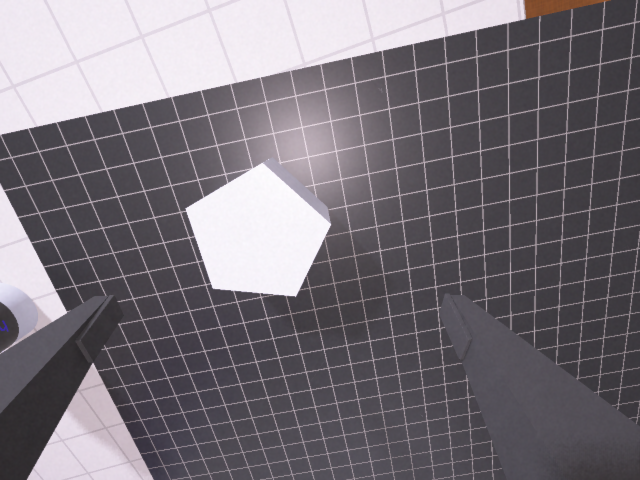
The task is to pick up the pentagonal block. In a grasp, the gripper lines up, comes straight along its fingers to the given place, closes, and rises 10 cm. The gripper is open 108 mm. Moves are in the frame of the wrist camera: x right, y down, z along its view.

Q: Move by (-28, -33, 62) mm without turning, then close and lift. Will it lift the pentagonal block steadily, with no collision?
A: Yes.
